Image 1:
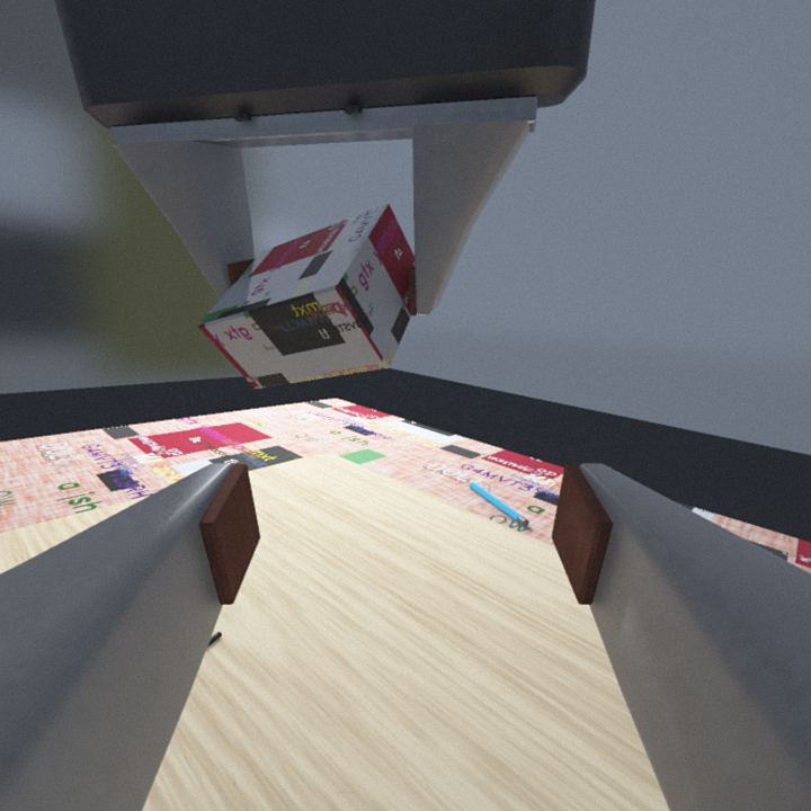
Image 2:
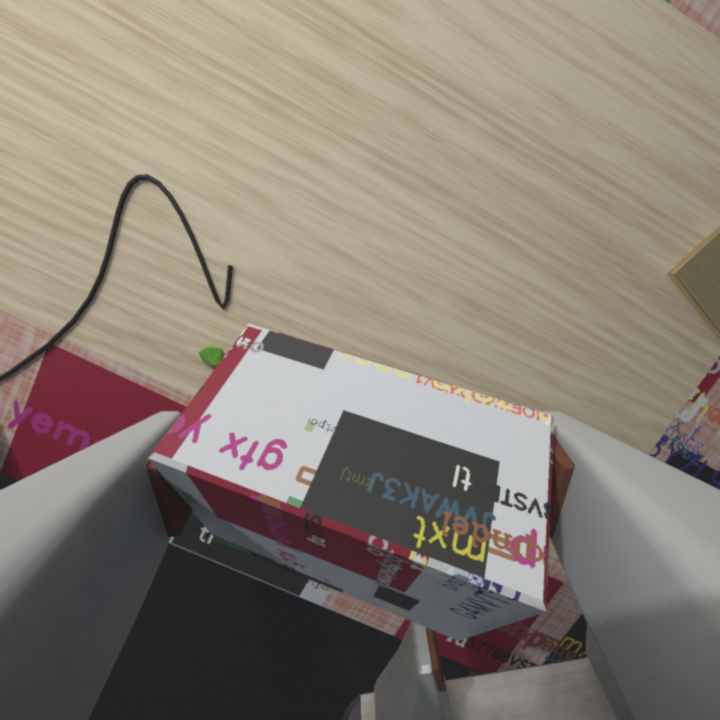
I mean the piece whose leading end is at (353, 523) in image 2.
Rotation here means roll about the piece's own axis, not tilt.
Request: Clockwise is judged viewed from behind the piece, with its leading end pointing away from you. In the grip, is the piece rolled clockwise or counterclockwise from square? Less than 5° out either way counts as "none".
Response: clockwise
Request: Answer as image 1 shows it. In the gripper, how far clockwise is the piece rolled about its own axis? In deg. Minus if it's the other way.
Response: -19
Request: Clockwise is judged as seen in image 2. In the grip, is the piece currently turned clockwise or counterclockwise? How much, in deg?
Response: clockwise, 19°
